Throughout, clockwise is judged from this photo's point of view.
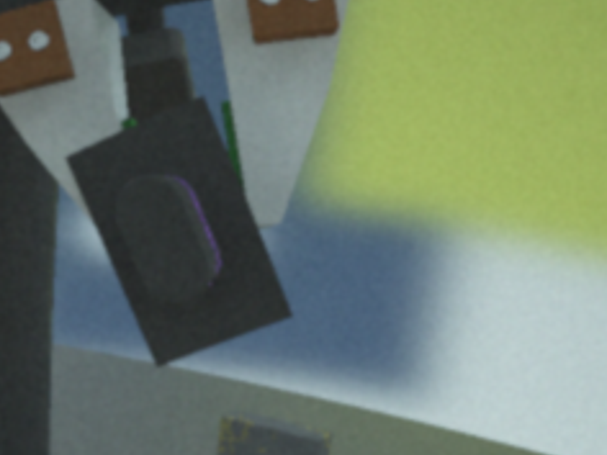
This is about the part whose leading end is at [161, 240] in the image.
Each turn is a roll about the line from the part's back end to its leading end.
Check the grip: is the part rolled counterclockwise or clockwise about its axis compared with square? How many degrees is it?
counterclockwise, 13°

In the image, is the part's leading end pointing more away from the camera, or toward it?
toward
